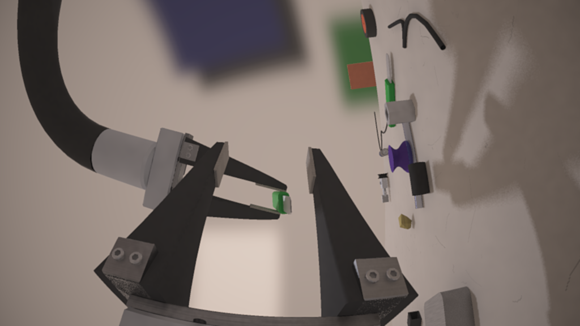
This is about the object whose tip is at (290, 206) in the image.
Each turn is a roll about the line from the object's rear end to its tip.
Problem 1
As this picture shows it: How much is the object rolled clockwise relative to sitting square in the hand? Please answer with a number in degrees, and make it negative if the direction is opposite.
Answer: -17

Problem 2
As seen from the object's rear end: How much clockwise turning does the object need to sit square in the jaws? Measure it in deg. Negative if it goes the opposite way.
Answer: -17
